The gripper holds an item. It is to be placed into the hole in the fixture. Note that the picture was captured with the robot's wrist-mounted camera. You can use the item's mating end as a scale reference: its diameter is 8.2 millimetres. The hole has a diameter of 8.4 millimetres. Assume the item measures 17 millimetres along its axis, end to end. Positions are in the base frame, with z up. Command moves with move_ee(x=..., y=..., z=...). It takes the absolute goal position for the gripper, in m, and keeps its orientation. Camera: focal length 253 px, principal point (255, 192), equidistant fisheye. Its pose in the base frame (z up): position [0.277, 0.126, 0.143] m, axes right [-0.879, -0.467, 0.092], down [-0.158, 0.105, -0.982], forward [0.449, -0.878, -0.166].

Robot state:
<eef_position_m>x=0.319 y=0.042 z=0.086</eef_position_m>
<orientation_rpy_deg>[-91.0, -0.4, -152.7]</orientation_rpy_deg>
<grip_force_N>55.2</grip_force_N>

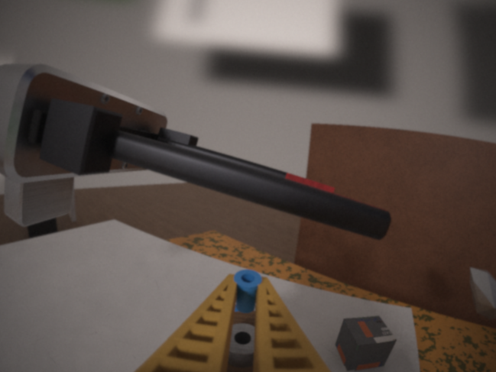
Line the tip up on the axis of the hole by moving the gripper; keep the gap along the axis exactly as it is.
move_ee(x=0.319, y=0.042, z=0.086)
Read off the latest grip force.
55.2 N
